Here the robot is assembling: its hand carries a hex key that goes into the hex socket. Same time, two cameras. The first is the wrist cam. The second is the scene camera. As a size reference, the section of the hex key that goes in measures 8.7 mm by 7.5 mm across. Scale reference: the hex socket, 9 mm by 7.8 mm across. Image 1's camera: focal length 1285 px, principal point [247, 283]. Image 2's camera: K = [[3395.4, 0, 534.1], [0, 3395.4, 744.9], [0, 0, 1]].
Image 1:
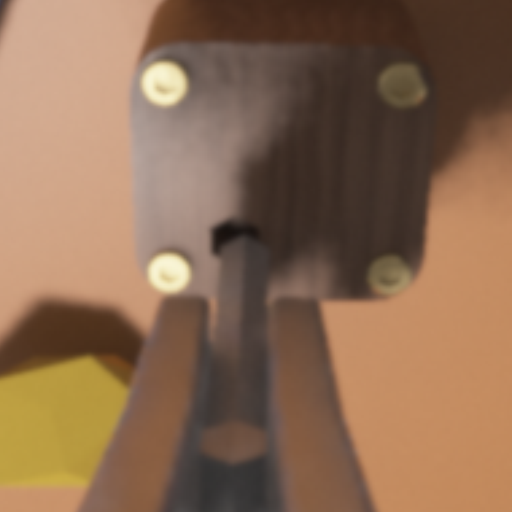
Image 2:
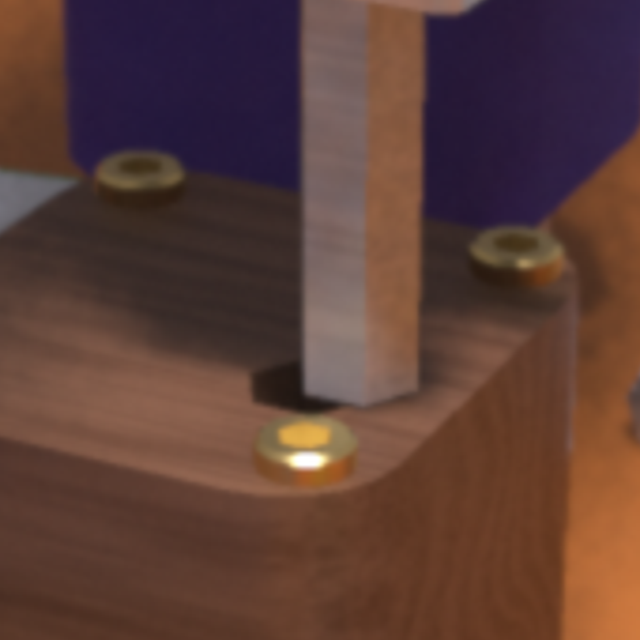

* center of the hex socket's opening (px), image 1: [234, 241]
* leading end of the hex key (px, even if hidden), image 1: [244, 259]
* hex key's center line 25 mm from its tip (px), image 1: [240, 338]
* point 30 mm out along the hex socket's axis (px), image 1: [227, 336]
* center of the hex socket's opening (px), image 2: [308, 387]
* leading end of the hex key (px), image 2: [358, 384]
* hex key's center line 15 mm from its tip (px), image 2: [360, 176]
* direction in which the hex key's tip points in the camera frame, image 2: [-0.04, 0.85, 0.53]
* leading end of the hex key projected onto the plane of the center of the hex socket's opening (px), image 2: [358, 386]
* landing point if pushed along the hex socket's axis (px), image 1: [244, 258]
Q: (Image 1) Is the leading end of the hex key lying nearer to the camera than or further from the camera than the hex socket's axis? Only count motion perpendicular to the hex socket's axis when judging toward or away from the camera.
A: further
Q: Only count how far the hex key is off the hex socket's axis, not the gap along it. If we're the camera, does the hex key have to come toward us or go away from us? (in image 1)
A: toward us
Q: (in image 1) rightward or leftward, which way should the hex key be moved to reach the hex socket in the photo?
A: leftward
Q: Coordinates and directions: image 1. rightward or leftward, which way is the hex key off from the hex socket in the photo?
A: rightward
